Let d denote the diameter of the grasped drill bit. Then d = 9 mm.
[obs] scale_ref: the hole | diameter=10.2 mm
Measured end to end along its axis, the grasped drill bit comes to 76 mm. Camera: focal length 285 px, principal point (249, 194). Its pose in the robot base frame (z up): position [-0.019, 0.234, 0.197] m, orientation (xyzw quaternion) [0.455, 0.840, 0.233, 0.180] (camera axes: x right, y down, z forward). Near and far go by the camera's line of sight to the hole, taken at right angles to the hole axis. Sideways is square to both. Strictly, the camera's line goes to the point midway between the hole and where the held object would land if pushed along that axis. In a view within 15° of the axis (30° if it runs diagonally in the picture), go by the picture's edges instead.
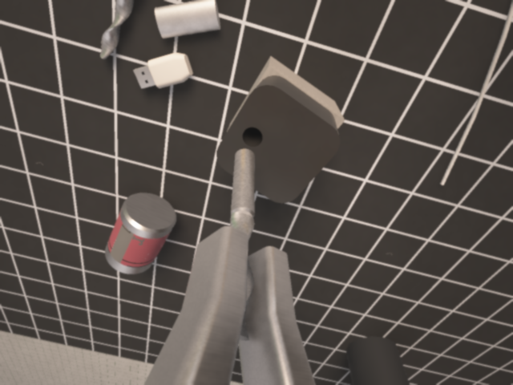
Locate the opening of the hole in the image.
(252, 137)
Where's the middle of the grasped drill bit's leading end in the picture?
(244, 155)
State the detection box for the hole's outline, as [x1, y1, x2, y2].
[242, 127, 262, 146]
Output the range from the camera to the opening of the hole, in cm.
14.5 cm
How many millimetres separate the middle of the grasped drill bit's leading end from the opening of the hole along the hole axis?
17 mm
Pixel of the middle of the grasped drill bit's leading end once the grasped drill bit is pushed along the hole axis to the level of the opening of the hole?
(251, 142)
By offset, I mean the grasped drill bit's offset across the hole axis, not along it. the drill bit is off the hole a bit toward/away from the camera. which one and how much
away, 3 mm
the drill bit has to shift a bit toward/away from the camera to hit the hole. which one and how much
toward, 3 mm
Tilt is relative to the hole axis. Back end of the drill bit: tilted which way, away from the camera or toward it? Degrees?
Away from the camera, 14°
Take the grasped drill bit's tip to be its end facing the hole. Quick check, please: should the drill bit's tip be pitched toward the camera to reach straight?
No
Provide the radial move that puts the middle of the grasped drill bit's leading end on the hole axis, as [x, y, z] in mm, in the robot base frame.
[-2.6, -1.0, -0.1]
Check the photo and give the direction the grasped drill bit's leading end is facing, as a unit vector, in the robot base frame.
[-0.20, -0.20, -0.96]
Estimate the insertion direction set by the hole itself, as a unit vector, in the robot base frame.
[0.00, 0.11, -0.99]
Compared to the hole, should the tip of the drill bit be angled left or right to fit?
Right.
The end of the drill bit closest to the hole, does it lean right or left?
It leans left.
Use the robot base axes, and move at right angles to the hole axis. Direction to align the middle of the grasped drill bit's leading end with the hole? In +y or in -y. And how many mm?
-y, 1 mm
